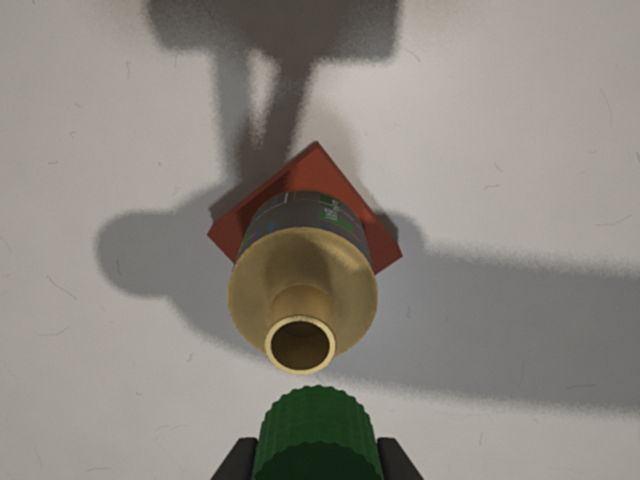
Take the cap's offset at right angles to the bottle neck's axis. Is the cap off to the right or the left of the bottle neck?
It's off to the right.

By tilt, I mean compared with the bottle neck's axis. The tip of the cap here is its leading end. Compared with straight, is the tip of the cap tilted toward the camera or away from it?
The tip is tilted 10° away from the camera.

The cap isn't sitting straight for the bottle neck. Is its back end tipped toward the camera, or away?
Toward
